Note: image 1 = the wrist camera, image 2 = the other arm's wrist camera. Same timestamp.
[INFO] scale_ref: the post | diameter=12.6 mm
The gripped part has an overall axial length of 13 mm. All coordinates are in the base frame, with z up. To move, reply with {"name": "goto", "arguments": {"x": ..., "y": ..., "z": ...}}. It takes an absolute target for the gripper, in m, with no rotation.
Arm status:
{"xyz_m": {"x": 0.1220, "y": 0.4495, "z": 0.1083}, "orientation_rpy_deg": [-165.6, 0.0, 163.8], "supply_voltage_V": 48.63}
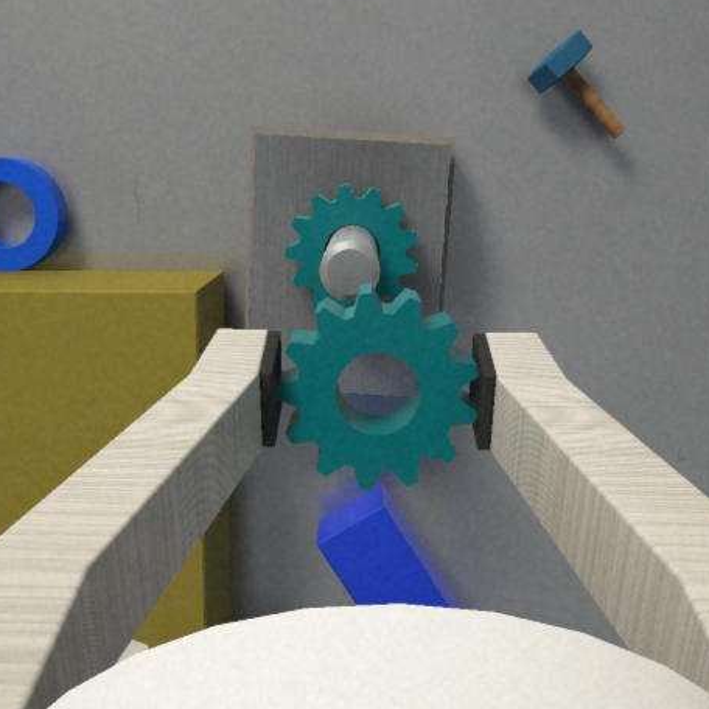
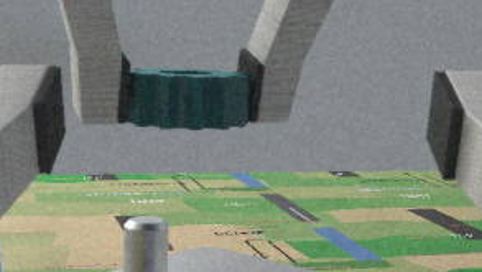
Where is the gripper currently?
{"x": 0.1220, "y": 0.4495, "z": 0.1083}

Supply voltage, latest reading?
48.63 V
